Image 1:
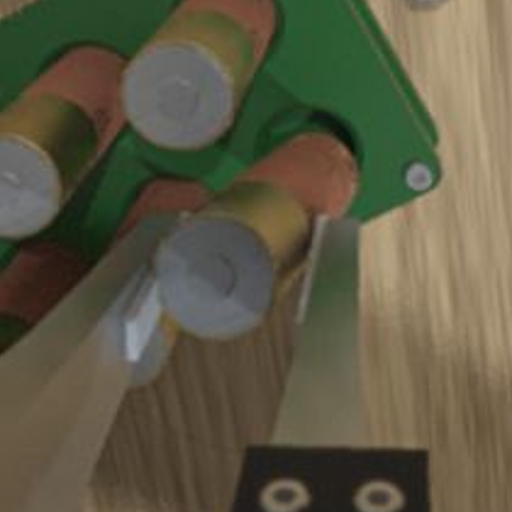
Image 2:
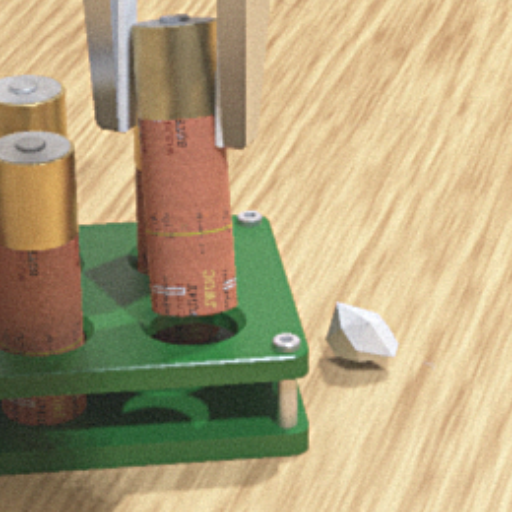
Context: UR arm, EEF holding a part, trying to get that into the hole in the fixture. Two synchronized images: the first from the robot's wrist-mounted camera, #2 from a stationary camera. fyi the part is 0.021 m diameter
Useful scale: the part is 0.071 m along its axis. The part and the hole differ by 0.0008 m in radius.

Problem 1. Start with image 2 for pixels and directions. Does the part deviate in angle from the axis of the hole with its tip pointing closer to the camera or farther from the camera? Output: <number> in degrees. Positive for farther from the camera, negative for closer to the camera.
-15
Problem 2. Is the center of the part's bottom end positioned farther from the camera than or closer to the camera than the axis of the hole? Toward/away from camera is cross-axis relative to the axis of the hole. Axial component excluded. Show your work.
Image 2: tip at (194, 307), hole at (192, 321)
Image 1: tip at (314, 177), hole at (308, 155)
Let g be the gap along the axis, d the offset away from image 2's camera, and s the offset to the right in image 2
s ≈ 0.5 mm
In image 2 it looks 3.3 mm out along the axis: 0.89 g + 0.45 d = 3.3
In image 1 it looks 4.6 mm out along the axis: 0.42 g - 0.73 d - 0.53 s = 4.6
Solving: g = 5.5 mm, d = -3.5 mm
=> Closer
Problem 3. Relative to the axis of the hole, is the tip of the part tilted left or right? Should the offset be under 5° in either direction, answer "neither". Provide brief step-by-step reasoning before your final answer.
Tip at (194, 307)
50 mm back along its center line: (180, 104)
If it were straight, that would be at (190, 117)
The difference has a component of 9.4 px left
At about 4.21 px/mm, that's 9.4 / 4.21 = 2.2 mm
Its tail end leans asin(2.2 / 50) = 3° that way, so its tip points right
=> neither
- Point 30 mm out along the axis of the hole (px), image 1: (294, 215)
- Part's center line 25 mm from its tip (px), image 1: (286, 204)
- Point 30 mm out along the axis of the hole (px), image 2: (190, 210)
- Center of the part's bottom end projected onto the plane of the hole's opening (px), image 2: (195, 327)
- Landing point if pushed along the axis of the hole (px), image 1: (316, 167)
